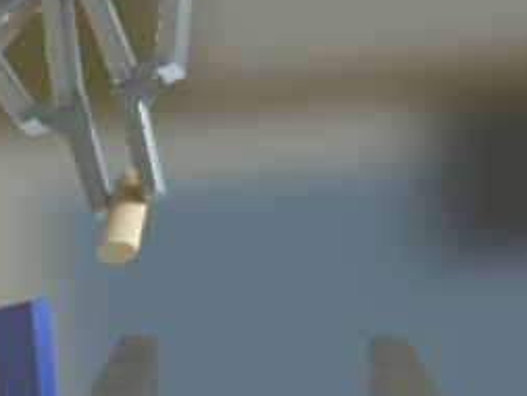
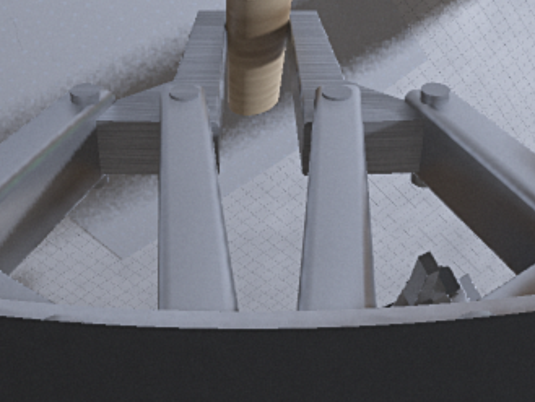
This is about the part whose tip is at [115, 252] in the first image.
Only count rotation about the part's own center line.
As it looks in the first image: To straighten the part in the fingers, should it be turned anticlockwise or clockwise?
anticlockwise
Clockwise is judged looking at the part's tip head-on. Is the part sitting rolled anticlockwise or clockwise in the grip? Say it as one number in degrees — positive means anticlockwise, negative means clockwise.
-14.8
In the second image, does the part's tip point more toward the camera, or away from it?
away
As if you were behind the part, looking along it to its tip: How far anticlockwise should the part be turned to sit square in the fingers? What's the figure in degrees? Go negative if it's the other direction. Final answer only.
-14.8
